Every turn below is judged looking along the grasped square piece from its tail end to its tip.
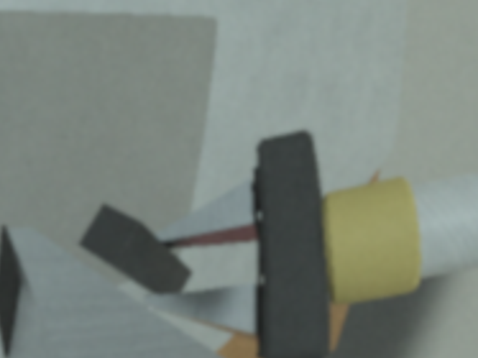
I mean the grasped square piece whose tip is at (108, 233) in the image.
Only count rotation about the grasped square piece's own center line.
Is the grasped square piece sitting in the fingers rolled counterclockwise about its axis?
Yes
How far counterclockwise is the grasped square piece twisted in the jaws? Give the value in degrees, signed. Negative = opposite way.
31
